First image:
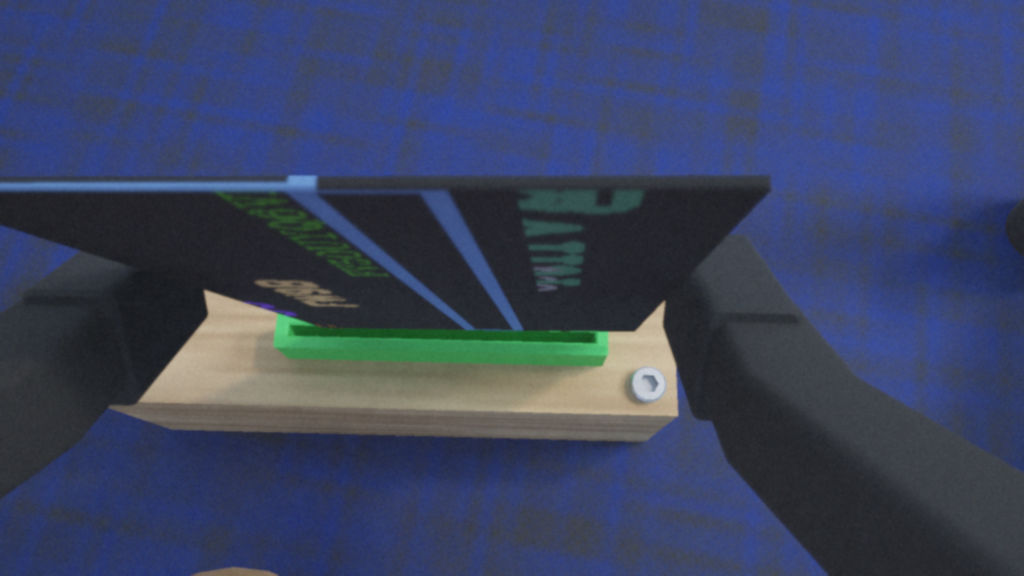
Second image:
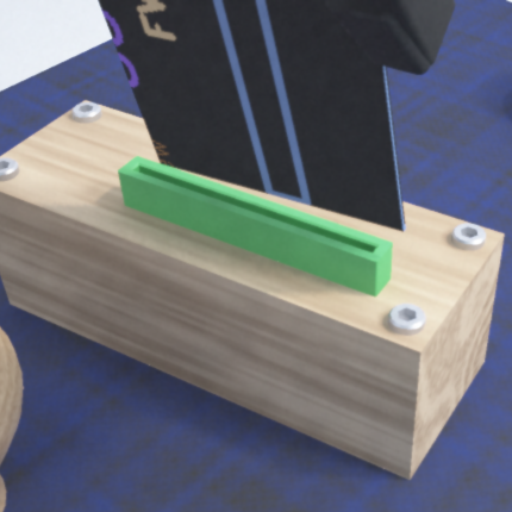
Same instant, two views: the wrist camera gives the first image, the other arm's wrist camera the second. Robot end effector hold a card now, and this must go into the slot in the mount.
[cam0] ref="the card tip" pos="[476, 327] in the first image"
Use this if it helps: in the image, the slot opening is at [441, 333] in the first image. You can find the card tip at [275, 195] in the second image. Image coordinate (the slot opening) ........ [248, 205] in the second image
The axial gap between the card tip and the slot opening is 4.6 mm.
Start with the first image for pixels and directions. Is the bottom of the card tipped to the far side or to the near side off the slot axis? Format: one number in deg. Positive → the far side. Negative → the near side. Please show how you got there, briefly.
Bottom at [476, 327]
50 mm back along its center line: [423, 280]
If it were straight, that would be at [455, 203]
The difference has a component of 63.8 px to the near side
At about 8.51 px/mm, that's 63.8 / 8.51 = 7.5 mm
Its tail end leans asin(7.5 / 50) = 9° that way, so its bottom points to the far side
Answer: +9
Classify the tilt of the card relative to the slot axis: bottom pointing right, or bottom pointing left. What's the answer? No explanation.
right
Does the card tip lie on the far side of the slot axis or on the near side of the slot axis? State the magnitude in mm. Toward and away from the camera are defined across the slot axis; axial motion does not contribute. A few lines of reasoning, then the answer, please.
The first image: bottom at [476, 327], slot at [441, 333]
The second image: bottom at [275, 195], slot at [248, 205]
Let g be the gap along the axis, d the offset away from the first image's camera, and s the offset to the right in the first image
s ≈ 6.3 mm
In the first image it looks -1.0 mm out along the axis: 0.28 g + 0.96 d - 0.08 s = -1.0
In the second image it looks 1.5 mm out along the axis: 0.82 g + 0.54 d - 0.2 s = 1.5
Solving: g = 4.6 mm, d = -1.9 mm
Answer: 1.9 mm to the near side
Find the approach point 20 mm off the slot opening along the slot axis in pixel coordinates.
[429, 299]
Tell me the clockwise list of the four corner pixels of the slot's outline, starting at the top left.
[290, 324], [594, 331], [594, 343], [288, 335]
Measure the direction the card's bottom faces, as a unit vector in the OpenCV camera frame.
[0.07, 0.15, 0.99]
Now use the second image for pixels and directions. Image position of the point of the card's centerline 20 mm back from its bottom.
[252, 107]
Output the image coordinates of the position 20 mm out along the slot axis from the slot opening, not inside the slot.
[240, 112]
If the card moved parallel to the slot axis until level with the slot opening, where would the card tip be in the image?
[276, 214]
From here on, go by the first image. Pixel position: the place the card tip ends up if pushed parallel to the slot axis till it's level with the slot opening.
[478, 334]
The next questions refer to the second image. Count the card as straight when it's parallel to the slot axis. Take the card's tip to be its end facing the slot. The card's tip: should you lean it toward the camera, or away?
toward
